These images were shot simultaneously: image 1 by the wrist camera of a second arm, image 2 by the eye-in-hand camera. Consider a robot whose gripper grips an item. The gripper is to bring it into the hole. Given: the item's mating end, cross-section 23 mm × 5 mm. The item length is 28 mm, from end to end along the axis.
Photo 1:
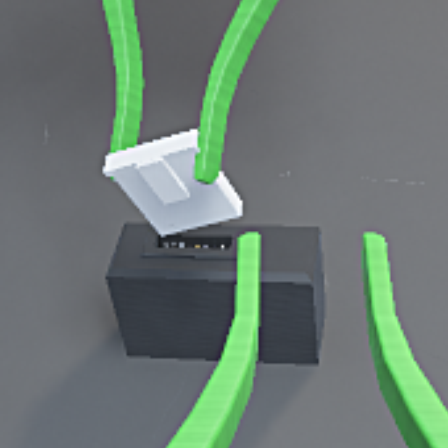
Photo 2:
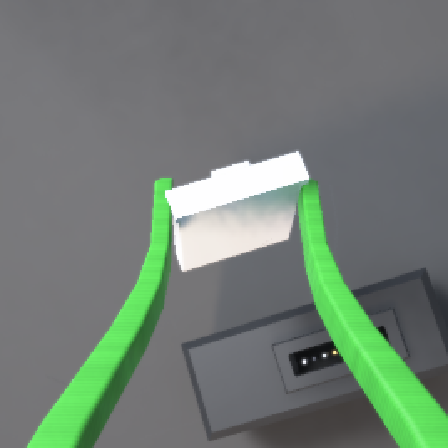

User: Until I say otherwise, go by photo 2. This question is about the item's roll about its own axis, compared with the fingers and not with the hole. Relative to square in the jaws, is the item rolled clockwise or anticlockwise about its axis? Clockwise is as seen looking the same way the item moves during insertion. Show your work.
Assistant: Across its leading end, its midline runs from (178, 261) to (285, 228)
Square in the fingers, that would run from (176, 244) to (288, 244)
So it's rolled about 18° anticlockwise
Answer: Anticlockwise

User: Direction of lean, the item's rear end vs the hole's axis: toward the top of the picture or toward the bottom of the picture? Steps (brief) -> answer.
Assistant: Leading end at (232, 244)
20 mm back along its center line: (236, 204)
If it were straight, that would be at (211, 234)
The difference has a component of 30.6 px toward the top of the picture
At about 5.49 px/mm, that's 30.6 / 5.49 = 5.6 mm
Its rear end leans asin(5.6 / 20) = 16° that way, so its leading end points toward the bottom of the picture
Answer: Up

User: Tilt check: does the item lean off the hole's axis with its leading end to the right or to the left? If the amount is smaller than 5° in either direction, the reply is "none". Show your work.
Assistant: Leading end at (232, 244)
20 mm back along its center line: (236, 204)
If it were straight, that would be at (211, 234)
The difference has a component of 23.5 px to the right
At about 5.4 px/mm, that's 23.5 / 5.4 = 4.4 mm
Its rear end leans asin(4.4 / 20) = 13° that way, so its leading end points to the left
Answer: Left

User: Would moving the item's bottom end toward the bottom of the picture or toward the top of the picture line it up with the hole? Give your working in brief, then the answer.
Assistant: Leading end at (232, 244), hole at (339, 351)
Gap along the axis ≈ 32.1 mm
Pushed straight in, it lands at (257, 256)
Its miss has a component of 94.8 px toward the top of the picture
Scale that way ≈ 4.24 px/mm
Offset = 94.8 / 4.24 = 22.4 mm
Answer: Down

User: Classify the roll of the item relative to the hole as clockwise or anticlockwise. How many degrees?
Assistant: Anticlockwise, 3°

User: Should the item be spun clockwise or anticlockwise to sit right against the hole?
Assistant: clockwise
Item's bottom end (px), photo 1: (201, 219)
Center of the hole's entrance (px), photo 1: (193, 241)
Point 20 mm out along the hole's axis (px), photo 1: (183, 189)
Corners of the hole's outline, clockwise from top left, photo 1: (157, 234), (233, 236), (230, 248), (153, 247)
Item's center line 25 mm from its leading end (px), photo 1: (155, 158)
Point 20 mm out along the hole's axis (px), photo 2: (333, 354)
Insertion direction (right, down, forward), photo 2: [0.23, 0.13, 0.97]
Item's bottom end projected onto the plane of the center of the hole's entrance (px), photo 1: (216, 307)

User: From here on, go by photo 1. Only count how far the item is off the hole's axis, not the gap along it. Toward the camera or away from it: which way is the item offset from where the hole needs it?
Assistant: Toward

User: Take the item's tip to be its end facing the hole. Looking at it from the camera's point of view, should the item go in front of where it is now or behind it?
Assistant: behind
